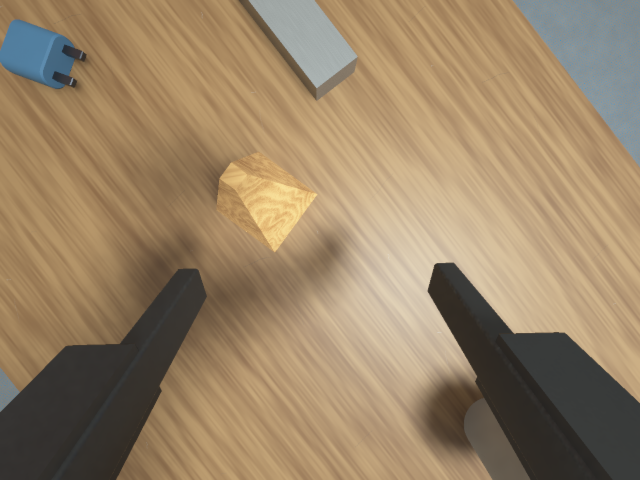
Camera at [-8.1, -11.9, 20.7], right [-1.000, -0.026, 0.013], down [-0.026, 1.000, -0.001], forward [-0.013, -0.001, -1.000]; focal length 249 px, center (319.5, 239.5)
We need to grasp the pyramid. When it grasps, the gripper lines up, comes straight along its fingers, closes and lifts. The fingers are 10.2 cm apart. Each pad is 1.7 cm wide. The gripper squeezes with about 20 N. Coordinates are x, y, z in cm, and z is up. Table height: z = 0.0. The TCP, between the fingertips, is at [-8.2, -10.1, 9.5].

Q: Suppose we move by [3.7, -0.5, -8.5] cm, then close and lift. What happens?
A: The fingers miss it, and close on air.

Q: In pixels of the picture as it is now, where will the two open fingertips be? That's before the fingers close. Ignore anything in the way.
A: [206, 257] and [335, 254]

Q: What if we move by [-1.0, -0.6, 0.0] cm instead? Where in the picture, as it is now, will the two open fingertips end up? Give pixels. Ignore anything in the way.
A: [225, 271] and [451, 266]

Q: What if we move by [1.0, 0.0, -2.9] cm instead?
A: [208, 274] and [389, 269]

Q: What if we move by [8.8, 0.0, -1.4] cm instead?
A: [37, 274] and [243, 269]

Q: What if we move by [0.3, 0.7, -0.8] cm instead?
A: [203, 294] and [416, 289]
